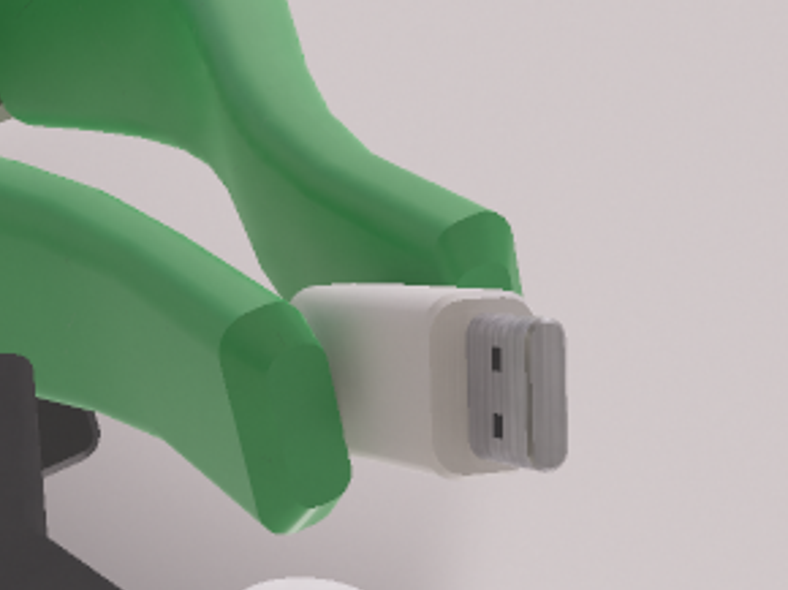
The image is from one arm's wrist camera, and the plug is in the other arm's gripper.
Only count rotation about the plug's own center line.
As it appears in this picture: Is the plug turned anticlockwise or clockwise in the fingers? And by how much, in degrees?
18 deg clockwise
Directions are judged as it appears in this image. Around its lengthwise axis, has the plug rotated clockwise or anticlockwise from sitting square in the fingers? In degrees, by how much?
18 deg clockwise
